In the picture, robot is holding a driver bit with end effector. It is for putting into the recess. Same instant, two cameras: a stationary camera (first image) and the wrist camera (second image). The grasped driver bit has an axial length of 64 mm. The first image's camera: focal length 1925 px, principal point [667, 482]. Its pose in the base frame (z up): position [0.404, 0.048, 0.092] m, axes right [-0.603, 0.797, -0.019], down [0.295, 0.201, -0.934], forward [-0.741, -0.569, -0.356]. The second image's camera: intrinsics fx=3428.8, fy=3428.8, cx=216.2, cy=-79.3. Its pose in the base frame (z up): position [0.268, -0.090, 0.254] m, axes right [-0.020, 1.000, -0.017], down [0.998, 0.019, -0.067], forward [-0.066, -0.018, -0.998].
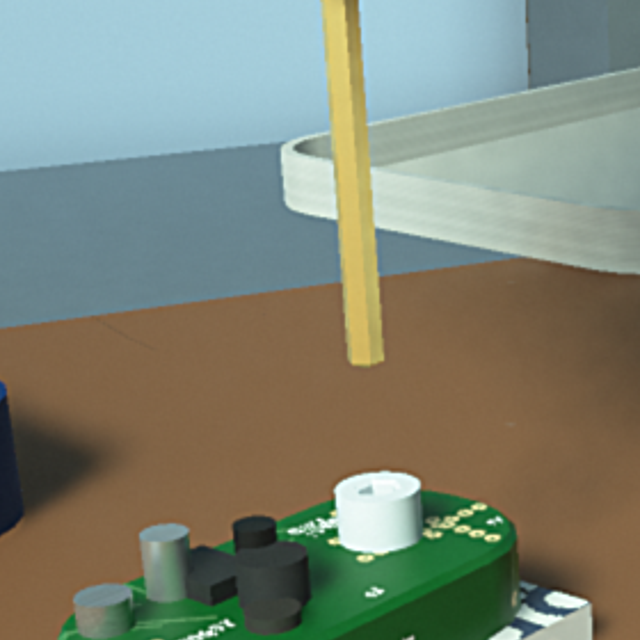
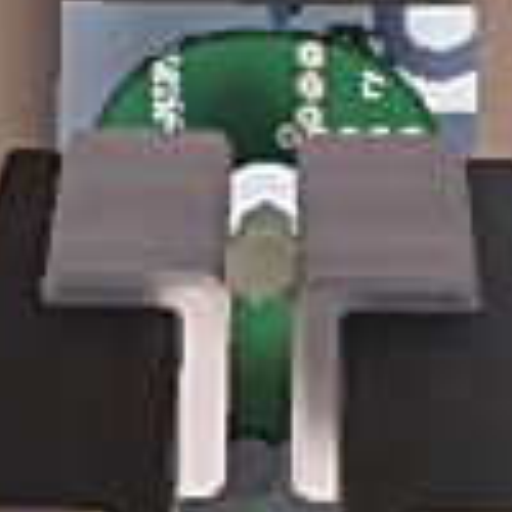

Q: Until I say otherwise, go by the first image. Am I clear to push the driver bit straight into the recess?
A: Yes. It's lined up and straight, so slide it straight in.
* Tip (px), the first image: [366, 362]
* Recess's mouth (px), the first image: [377, 487]
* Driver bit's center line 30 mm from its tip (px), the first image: [344, 64]
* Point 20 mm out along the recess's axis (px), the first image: [363, 301]
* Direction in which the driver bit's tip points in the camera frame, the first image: [0.01, 0.93, 0.36]
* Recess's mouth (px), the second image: [265, 229]
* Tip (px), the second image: [262, 235]
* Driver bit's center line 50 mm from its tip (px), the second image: [262, 257]
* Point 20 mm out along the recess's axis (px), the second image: [265, 236]
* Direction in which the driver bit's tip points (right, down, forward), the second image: [0.01, 0.07, 1.00]
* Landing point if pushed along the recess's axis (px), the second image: [263, 230]
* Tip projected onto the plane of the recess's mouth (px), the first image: [375, 487]
